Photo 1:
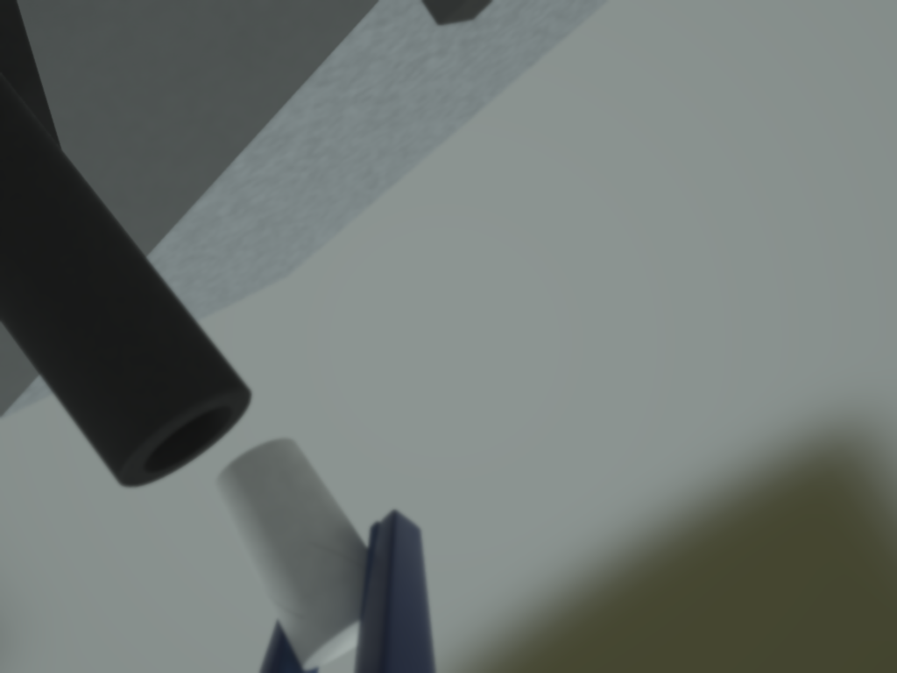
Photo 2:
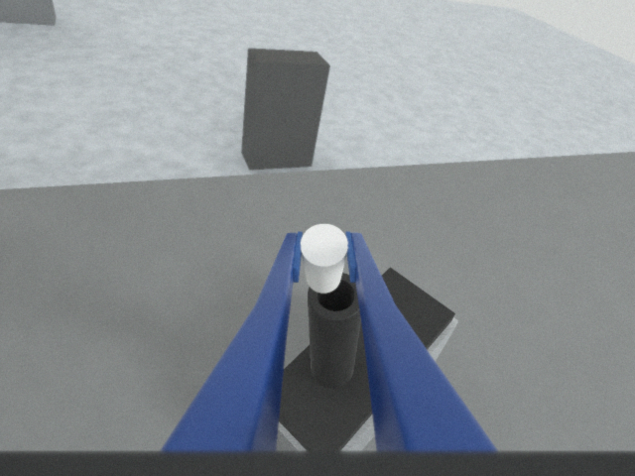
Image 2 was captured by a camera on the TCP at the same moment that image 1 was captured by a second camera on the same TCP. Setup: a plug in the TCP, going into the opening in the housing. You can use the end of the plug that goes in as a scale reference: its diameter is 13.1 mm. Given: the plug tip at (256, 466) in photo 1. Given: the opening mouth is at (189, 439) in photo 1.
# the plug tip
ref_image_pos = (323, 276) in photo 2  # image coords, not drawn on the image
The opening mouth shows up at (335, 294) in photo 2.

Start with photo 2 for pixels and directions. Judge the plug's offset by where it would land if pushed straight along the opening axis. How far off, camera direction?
1.7 mm too far from the camera.
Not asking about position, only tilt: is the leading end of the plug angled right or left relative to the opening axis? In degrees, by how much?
left, 1°
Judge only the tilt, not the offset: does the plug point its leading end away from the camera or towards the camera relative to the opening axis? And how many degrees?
away, 12°
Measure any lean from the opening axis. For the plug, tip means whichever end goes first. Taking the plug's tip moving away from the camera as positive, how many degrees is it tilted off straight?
12°
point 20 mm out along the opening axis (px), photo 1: (280, 559)
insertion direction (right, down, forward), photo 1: [-0.64, -0.75, 0.19]
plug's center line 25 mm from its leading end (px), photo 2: (324, 245)
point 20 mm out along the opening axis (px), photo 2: (337, 261)
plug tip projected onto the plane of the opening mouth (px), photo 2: (323, 290)
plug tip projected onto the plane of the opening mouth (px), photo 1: (218, 416)
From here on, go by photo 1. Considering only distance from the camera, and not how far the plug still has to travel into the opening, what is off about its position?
It is too close to the camera
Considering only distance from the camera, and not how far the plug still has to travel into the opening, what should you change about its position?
Move it farther from the camera
